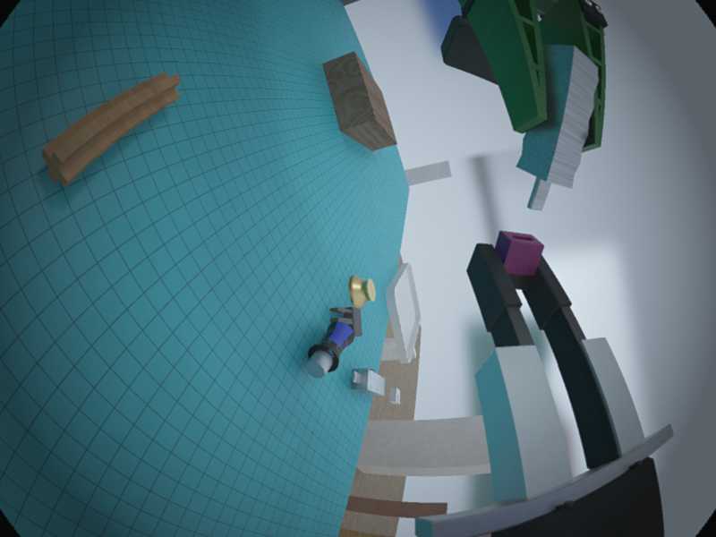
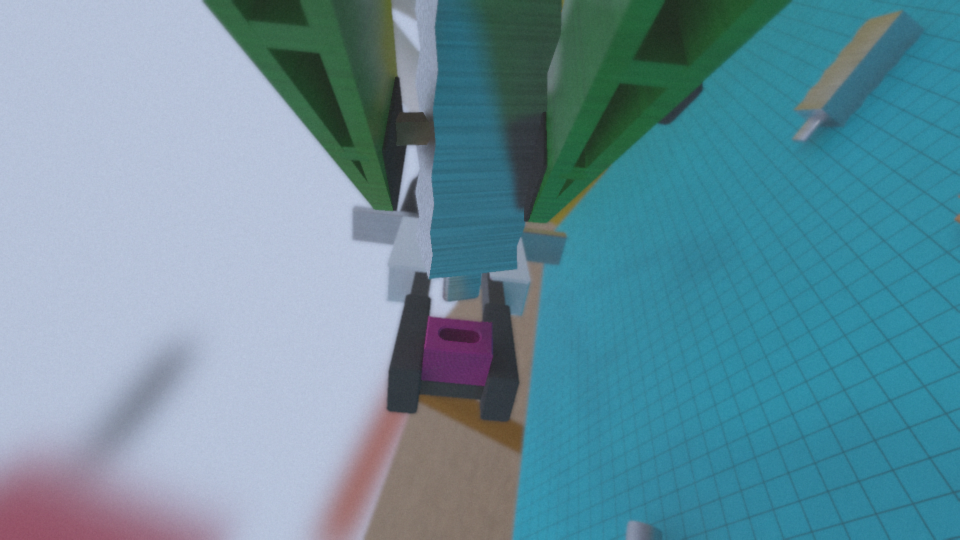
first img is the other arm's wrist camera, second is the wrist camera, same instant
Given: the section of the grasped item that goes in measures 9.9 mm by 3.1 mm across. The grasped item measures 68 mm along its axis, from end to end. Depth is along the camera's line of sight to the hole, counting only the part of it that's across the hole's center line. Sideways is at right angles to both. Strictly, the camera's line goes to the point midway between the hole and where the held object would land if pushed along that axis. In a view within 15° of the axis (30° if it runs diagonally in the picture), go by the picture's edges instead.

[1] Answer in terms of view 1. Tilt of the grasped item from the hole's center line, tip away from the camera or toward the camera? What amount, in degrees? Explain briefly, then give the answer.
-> If it were straight, the grasped item would be seen about 79° from end-on
It's seen about 78° from end-on
Its rear end leans 79 - 78 = 1° toward the camera, so its tip points away from the camera
Answer: away, 1°
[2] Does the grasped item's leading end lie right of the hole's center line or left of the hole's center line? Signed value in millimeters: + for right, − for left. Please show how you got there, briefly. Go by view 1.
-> Tip at (534, 208), hole at (522, 237)
Gap along the axis ≈ 13.9 mm
Pushed straight in, it lands at (526, 238)
Its miss has a component of 3.9 px right
Scale that way ≈ 2.18 px/mm
Offset = 3.9 / 2.18 = 1.8 mm
Answer: 1.8
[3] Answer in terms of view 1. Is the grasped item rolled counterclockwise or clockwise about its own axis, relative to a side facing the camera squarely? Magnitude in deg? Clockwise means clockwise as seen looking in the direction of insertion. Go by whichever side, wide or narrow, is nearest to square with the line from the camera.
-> clockwise, 35°
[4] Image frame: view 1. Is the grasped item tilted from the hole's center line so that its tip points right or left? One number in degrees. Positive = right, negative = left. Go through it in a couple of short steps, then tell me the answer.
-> Tip at (534, 208)
50 mm back along its center line: (564, 95)
If it were straight, that would be at (554, 92)
The difference has a component of 10.9 px right
At about 2.45 px/mm, that's 10.9 / 2.45 = 4.4 mm
Its rear end leans asin(4.4 / 50) = 5° that way, so its tip points left
Answer: -5
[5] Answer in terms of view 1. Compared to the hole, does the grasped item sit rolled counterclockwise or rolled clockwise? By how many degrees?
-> counterclockwise, 17°
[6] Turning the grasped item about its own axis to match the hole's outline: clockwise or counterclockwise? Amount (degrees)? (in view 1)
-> clockwise, 17°
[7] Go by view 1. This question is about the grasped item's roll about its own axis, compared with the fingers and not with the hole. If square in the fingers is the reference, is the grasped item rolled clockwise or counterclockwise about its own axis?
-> counterclockwise
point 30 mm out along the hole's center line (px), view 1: (539, 170)
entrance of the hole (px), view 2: (459, 334)
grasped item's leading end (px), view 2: (460, 296)
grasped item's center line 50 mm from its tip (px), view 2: (478, 96)
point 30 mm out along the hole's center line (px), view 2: (474, 252)
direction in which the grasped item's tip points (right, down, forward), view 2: [-0.09, 0.79, 0.61]
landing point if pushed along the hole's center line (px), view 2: (455, 330)
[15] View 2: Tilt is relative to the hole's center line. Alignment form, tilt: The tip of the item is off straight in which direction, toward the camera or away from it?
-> The tip is off straight by 4° toward the camera.
